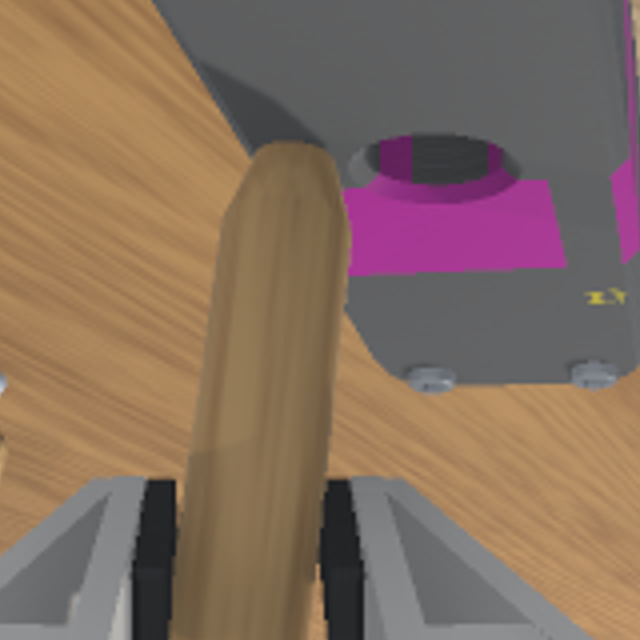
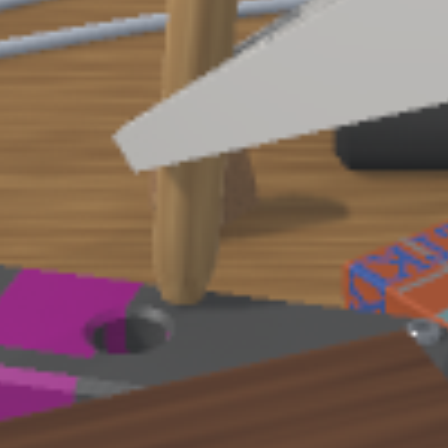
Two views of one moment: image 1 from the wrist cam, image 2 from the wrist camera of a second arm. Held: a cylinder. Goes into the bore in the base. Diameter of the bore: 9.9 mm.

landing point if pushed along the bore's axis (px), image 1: [295, 153]
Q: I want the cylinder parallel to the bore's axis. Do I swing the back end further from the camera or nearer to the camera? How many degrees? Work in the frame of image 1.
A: further, 6°
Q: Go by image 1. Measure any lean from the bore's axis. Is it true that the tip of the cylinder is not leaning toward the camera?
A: Yes
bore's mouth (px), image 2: [128, 329]
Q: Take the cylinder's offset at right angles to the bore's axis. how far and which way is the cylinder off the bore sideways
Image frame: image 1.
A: 9.6 mm left
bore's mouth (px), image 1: [434, 170]
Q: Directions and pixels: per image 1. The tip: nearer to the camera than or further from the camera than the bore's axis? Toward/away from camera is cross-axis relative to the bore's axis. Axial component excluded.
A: nearer
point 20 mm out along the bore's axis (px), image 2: [118, 191]
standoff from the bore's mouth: 0.7 mm
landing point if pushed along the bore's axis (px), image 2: [182, 299]
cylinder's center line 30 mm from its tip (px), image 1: [242, 591]
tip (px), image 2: [182, 294]
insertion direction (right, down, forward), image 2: [0.05, 0.93, 0.35]
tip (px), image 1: [295, 162]
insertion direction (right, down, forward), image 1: [0.05, -0.96, 0.28]
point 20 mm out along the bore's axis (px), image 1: [430, 452]
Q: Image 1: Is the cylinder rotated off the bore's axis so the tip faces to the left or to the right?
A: right
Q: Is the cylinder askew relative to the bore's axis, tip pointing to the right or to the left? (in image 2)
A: left
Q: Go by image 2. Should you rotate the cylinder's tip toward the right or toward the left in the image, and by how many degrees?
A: Toward the right, 7°
